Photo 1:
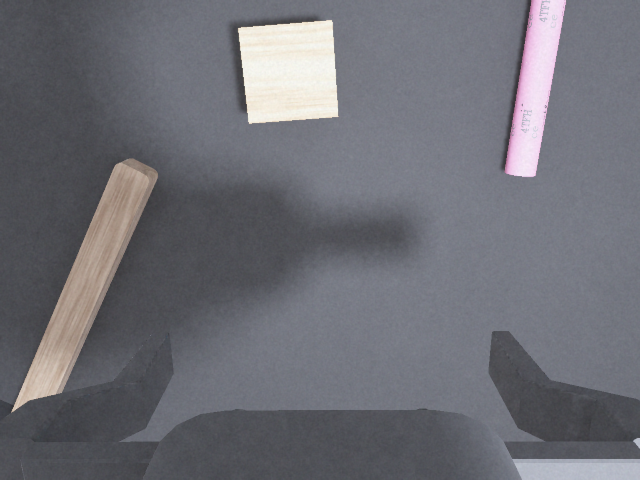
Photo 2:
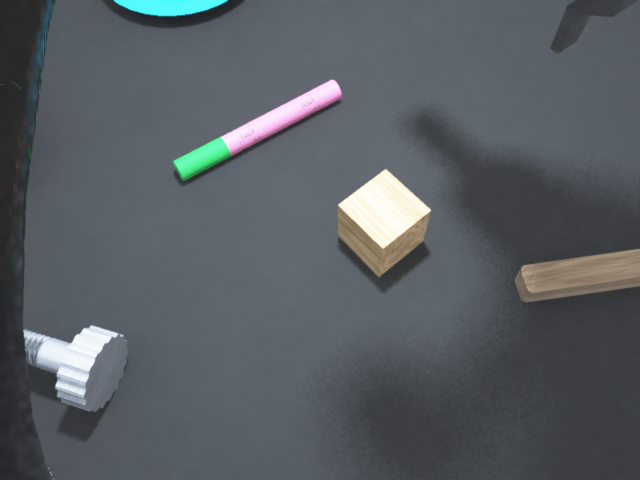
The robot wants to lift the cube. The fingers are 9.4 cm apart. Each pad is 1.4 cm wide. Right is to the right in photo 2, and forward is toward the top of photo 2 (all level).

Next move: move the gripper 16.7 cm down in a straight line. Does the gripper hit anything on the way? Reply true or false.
true
